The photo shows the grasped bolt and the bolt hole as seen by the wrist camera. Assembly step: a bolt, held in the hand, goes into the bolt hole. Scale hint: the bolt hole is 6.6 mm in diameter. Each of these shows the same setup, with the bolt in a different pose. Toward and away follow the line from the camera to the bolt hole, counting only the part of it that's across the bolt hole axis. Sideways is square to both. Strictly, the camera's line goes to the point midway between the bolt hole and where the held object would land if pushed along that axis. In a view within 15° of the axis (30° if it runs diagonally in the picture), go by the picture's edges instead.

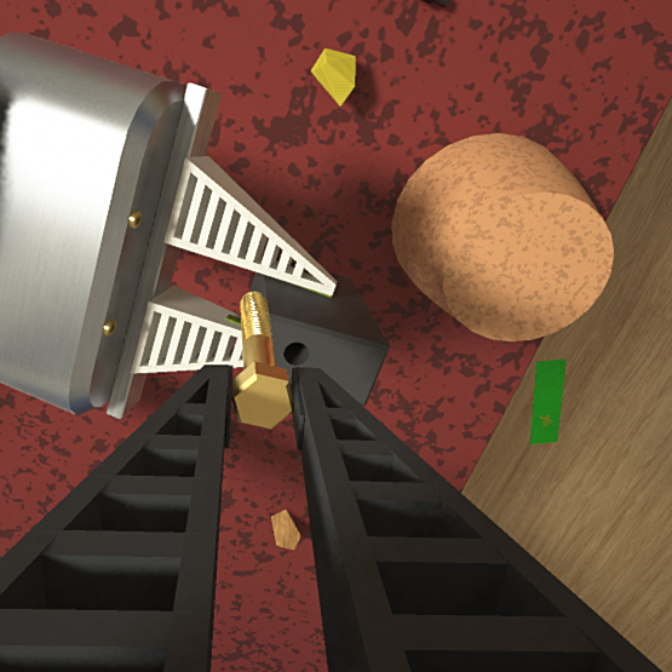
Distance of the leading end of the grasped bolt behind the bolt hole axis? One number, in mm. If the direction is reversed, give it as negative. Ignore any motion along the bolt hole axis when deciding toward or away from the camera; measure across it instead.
-19.9
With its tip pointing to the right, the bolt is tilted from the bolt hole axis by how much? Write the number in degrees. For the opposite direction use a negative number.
-1
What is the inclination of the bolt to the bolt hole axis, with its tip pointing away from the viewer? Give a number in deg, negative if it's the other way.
-3

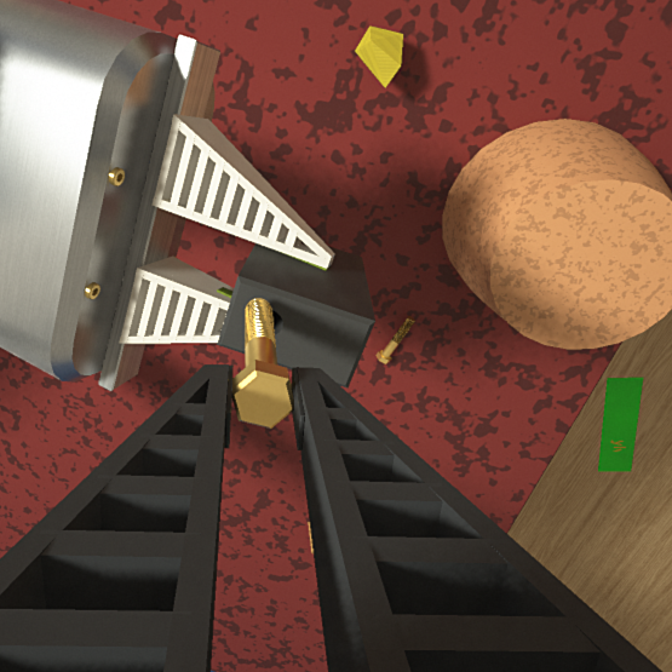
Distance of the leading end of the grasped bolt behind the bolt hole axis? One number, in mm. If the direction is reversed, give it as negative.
-3.7
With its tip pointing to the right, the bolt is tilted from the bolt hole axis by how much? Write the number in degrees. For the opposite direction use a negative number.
-8

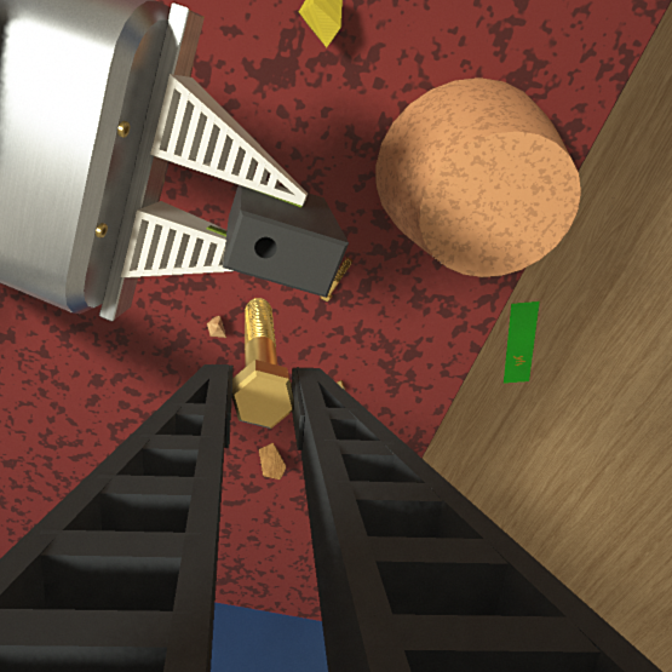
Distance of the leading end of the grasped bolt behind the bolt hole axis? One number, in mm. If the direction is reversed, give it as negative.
1.3
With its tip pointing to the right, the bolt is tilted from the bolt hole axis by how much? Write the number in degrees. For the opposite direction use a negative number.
0
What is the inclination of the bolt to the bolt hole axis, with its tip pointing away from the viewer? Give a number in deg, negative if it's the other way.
4

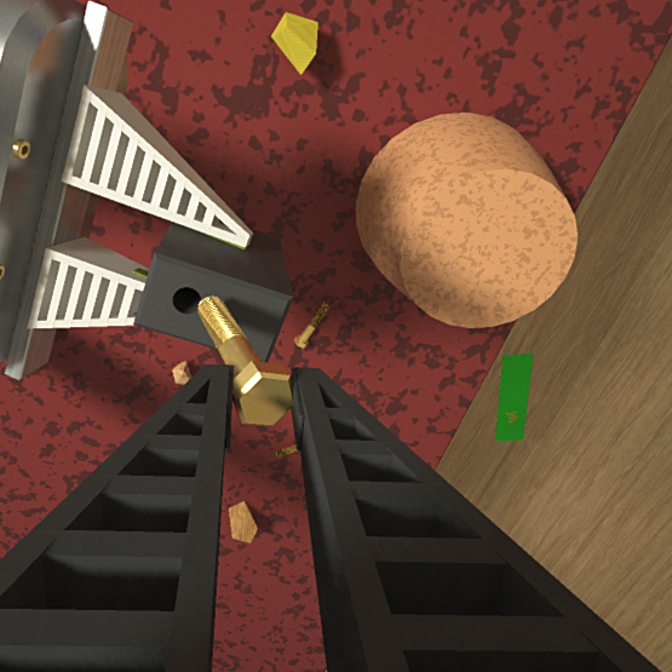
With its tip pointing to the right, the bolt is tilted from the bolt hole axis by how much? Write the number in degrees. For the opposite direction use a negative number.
-17

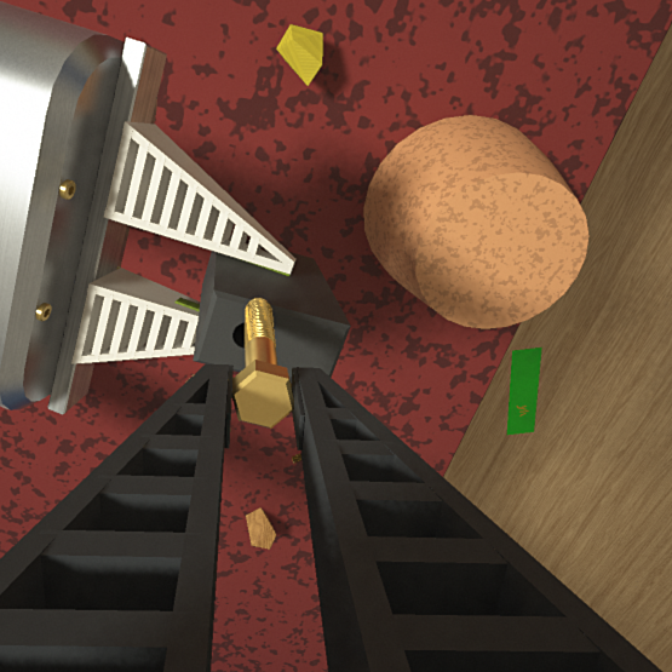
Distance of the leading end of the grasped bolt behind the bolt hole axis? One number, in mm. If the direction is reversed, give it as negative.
-6.3
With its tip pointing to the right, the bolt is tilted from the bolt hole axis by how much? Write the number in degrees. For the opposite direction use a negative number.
2
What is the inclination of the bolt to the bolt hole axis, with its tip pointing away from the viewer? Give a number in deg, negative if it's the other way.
0

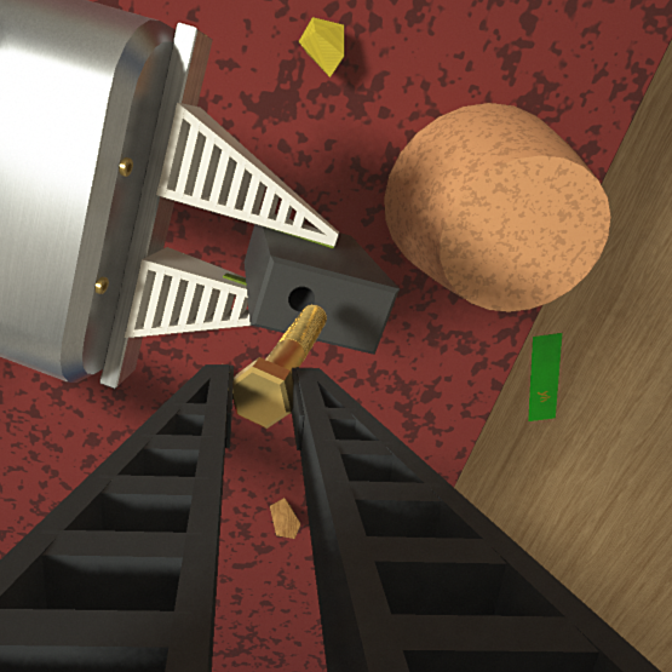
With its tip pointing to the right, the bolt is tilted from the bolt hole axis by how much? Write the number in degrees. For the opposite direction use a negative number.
20
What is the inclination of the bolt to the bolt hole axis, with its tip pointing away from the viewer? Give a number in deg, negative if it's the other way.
10

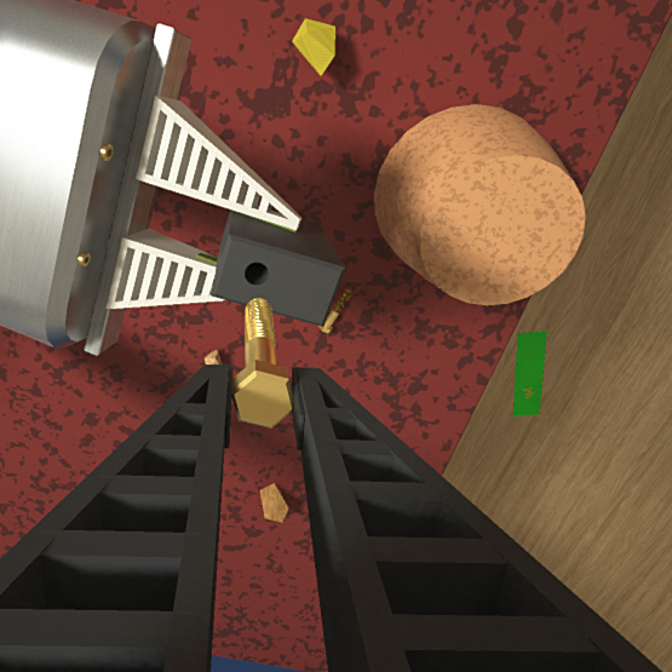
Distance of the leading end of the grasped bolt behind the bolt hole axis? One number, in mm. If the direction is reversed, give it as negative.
0.0
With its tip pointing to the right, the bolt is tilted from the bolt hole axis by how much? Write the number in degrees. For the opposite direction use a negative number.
0
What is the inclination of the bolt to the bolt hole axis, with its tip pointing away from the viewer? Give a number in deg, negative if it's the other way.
0

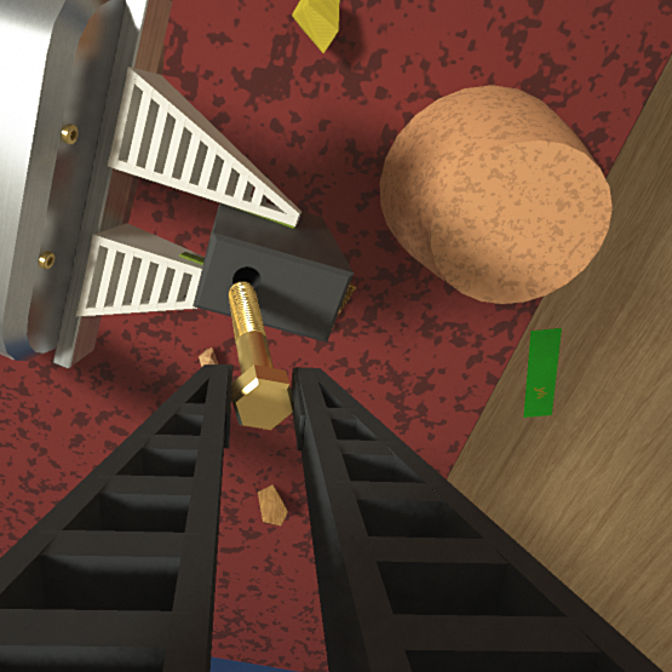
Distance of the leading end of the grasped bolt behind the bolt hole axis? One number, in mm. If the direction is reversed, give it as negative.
1.8
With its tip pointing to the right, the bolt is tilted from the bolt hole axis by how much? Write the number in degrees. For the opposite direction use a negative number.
-6
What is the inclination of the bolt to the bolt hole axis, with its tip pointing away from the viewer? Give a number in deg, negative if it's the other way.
-6
